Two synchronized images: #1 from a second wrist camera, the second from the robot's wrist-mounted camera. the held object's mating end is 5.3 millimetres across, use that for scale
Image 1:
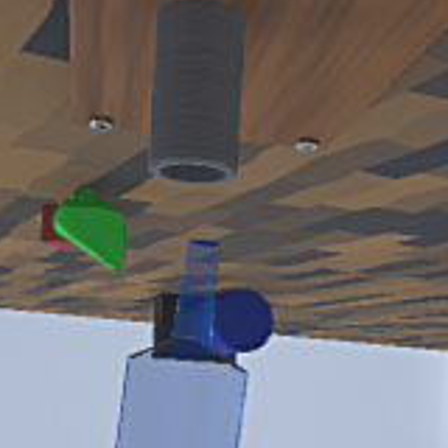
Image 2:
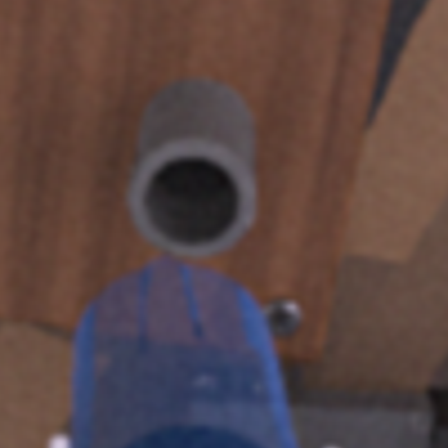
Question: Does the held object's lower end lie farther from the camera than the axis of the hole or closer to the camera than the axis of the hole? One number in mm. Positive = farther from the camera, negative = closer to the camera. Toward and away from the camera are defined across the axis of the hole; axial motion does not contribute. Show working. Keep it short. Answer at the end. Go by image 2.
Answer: Image 2: leading end at (165, 277), hole at (192, 201)
Image 1: leading end at (204, 242), hole at (192, 173)
Let g be the gap along the axis, d the offset away from image 2's camera, and s the offset to the right in image 2
s ≈ -1.8 mm
In image 2 it looks 7.1 mm out along the axis: 0.35 g + 0.94 d + 0.02 s = 7.1
In image 1 it looks 8.7 mm out along the axis: 0.97 g - 0.26 d - 0.02 s = 8.7
Solving: g = 10.0 mm, d = 3.9 mm
Answer: 3.9
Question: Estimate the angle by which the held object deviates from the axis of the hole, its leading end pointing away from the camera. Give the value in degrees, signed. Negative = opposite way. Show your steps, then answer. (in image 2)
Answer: If it were straight, the held object would be seen about 23° from end-on
It's seen about 23° from end-on
Its back end leans 23 - 23 = 0°
Answer: 0
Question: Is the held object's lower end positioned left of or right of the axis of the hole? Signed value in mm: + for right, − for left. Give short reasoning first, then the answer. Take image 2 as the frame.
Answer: Leading end at (165, 277), hole at (192, 201)
Gap along the axis ≈ 10.0 mm
Pushed straight in, it lands at (170, 237)
Its miss has a component of 18.7 px left
Scale that way ≈ 10.51 px/mm
Offset = 18.7 / 10.51 = 1.8 mm
Answer: -1.8
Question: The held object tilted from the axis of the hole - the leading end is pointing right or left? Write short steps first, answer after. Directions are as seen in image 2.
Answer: Leading end at (165, 277)
30 mm back along its center line: (181, 435)
If it were straight, that would be at (147, 437)
The difference has a component of 33.1 px right
At about 13.7 px/mm, that's 33.1 / 13.7 = 2.4 mm
Its back end leans asin(2.4 / 30) = 5° that way, so its leading end points left
Answer: Left
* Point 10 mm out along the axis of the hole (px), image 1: (189, 247)
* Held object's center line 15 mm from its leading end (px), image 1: (189, 355)
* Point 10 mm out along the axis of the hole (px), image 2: (189, 240)
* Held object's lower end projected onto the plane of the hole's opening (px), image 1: (208, 167)
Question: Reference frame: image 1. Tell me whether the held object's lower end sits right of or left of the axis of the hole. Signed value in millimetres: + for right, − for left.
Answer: 2.0
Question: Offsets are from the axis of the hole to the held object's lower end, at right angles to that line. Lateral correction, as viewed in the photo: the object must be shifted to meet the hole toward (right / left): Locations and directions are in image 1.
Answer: Left
